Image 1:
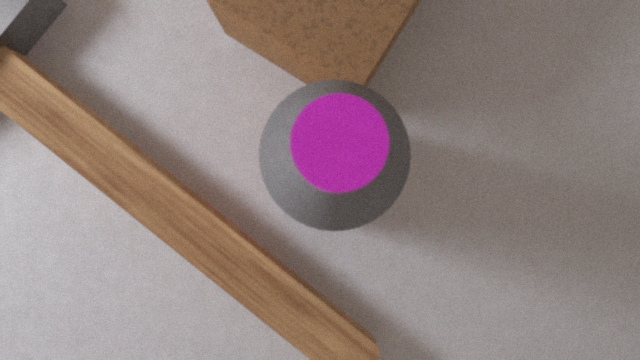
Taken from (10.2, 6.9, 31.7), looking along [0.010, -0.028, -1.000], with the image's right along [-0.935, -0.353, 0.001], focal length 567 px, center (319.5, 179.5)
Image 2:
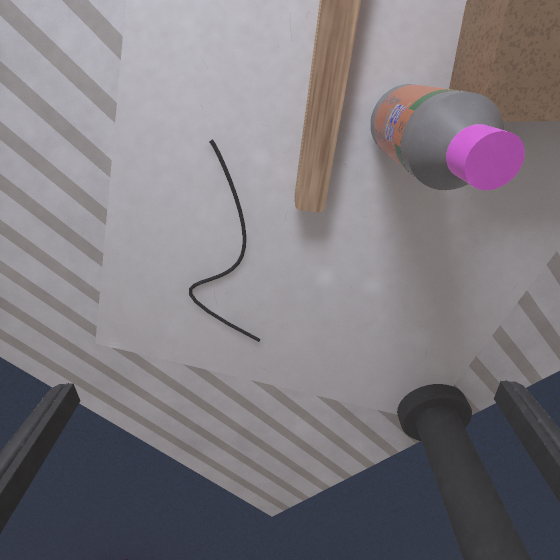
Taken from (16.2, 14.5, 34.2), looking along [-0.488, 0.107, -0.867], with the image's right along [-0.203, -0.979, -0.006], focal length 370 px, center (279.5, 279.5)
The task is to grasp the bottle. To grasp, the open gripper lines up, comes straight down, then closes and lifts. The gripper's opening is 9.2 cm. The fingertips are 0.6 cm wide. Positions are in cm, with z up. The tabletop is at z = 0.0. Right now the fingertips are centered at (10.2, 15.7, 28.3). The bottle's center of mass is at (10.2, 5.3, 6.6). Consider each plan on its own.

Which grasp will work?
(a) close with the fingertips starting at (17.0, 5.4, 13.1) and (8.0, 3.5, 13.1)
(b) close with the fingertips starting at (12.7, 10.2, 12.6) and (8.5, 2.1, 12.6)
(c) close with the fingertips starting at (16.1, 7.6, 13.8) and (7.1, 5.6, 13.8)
(b)

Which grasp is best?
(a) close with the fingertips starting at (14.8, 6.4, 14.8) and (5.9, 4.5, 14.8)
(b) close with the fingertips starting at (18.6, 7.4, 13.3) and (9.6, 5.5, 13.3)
(a)

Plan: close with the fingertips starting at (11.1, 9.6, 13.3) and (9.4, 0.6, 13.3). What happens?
It's held firmly, and lifts cleanly.

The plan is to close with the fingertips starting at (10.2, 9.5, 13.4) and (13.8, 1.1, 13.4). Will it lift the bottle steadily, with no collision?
No

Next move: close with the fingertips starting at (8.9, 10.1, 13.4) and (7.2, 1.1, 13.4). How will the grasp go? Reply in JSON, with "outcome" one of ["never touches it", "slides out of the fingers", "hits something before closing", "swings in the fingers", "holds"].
{"outcome": "never touches it"}

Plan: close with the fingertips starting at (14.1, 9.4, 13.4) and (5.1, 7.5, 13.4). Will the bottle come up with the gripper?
No
